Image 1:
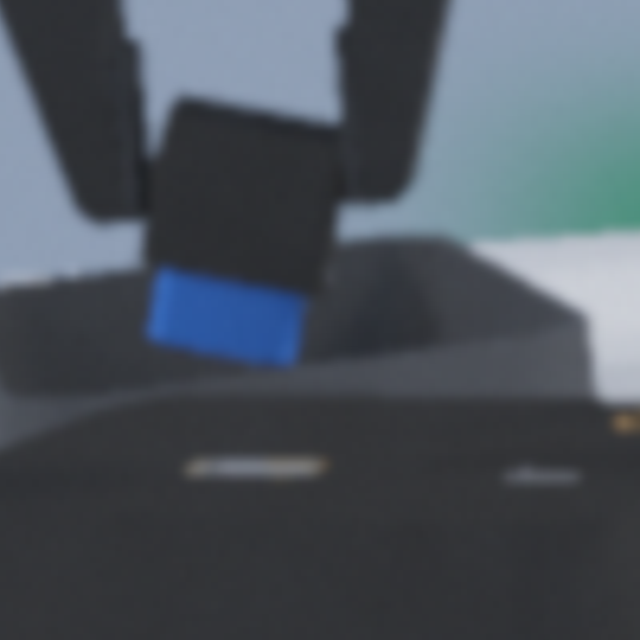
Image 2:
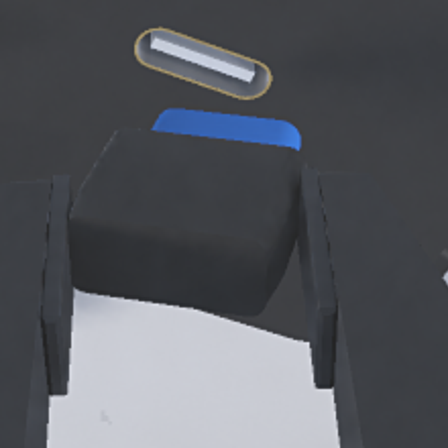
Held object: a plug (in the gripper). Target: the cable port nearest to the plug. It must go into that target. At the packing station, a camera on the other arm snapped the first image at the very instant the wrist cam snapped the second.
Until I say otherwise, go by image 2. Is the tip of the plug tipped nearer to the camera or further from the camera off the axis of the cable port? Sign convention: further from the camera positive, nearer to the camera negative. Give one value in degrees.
9
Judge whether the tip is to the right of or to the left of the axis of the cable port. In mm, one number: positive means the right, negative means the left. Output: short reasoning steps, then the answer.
Tip at (228, 132), cable port at (203, 64)
Gap along the axis ≈ 13.7 mm
Pushed straight in, it lands at (221, 61)
Its miss has a component of 18.5 px to the right
Scale that way ≈ 8.62 px/mm
Offset = 18.5 / 8.62 = 2.1 mm
Answer: 2.1
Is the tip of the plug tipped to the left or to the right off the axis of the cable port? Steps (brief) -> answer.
Tip at (228, 132)
20 mm back along its center line: (182, 229)
If it were straight, that would be at (240, 256)
The difference has a component of 55.5 px to the left
At about 10.37 px/mm, that's 55.5 / 10.37 = 5.4 mm
Its tail end leans asin(5.4 / 20) = 16° that way, so its tip points to the right
Answer: right
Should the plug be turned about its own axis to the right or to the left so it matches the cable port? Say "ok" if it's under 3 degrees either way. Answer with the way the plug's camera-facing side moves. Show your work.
Across its tip, its midline runs from (158, 124) to (300, 140)
Matched to the cable port, that would run from (164, 97) to (292, 167)
So it's rolled about 25° to the left
Answer: right
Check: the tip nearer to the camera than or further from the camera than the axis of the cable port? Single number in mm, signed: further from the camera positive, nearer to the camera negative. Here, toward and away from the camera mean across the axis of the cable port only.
-0.1
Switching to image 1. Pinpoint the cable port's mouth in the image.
(254, 467)
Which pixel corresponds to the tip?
(222, 347)
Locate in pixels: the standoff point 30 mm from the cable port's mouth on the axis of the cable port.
(226, 199)
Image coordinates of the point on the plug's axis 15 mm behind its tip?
(243, 219)
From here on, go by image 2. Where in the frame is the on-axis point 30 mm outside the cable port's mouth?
(216, 233)
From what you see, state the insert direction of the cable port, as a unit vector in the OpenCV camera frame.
[-0.02, -0.53, 0.85]
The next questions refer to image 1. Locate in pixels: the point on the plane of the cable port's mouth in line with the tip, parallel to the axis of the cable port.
(235, 470)
